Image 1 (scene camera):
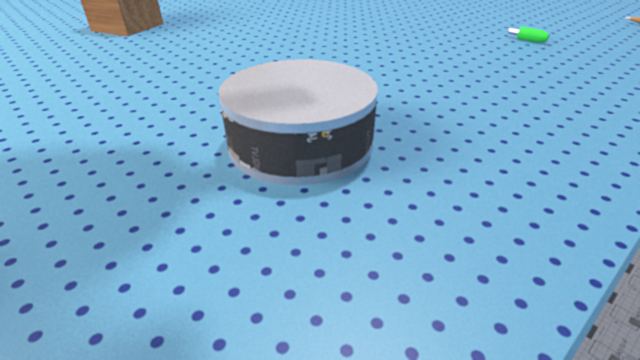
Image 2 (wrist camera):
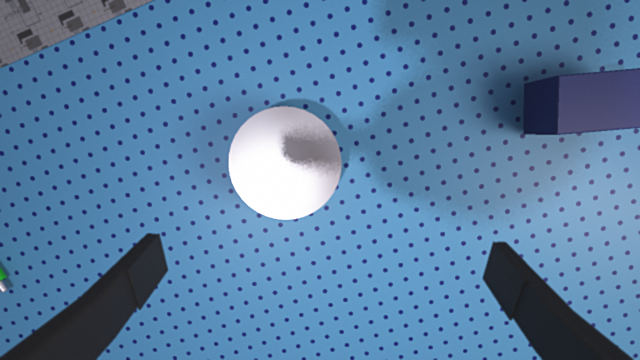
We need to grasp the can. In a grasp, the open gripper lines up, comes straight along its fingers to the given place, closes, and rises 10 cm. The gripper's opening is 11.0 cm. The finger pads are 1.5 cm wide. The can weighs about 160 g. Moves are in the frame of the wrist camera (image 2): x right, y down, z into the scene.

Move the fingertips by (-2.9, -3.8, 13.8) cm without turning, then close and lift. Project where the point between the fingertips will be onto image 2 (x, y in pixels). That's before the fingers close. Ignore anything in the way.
(285, 164)

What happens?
It's held firmly, and lifts cleanly.

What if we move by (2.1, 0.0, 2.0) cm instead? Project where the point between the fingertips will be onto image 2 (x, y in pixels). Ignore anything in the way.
(375, 244)

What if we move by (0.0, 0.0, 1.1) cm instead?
(323, 248)
